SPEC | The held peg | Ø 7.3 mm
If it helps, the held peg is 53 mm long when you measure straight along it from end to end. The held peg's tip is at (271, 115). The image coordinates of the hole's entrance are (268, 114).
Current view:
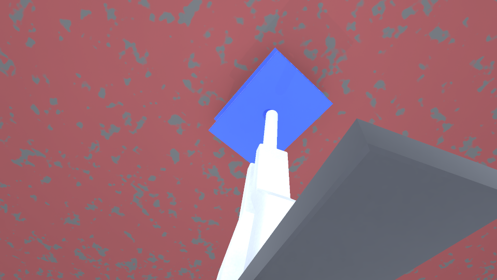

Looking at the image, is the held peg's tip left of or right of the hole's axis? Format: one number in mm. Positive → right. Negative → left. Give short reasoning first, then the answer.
Tip at (271, 115), hole at (268, 114)
Gap along the axis ≈ 10.6 mm
Pushed straight in, it lands at (271, 109)
Its miss has a component of 2.9 px right
Scale that way ≈ 1.52 px/mm
Offset = 2.9 / 1.52 = 1.9 mm
Answer: 1.9

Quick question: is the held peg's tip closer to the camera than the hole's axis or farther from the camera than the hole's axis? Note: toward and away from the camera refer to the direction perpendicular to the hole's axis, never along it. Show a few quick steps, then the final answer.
Tip at (271, 115), hole at (268, 114)
Gap along the axis ≈ 10.6 mm
Pushed straight in, it lands at (271, 109)
Its miss has a component of 4.5 px closer to the camera
Scale that way ≈ 1.45 px/mm
Offset = 4.5 / 1.45 = 3.1 mm
Answer: closer

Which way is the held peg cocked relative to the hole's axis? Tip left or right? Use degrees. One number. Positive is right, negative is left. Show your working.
Tip at (271, 115)
20 mm back along its center line: (270, 134)
If it were straight, that would be at (273, 126)
The difference has a component of 4.1 px left
At about 1.82 px/mm, that's 4.1 / 1.82 = 2.3 mm
Its tail end leans asin(2.3 / 20) = 7° that way, so its tip points right
Answer: 7

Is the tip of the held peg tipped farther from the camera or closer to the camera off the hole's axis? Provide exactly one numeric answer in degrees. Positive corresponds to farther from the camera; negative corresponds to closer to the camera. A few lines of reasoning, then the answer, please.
If it were straight, the held peg would be seen about 19° from end-on
It's seen about 32° from end-on
Its tail end leans 32 - 19 = 13° farther from the camera, so its tip points closer to the camera
Answer: -13
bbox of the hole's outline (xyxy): [263, 109, 274, 120]
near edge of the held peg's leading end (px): (271, 110)
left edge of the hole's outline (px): (263, 115)
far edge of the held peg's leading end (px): (272, 119)
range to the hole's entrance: 17.0 cm
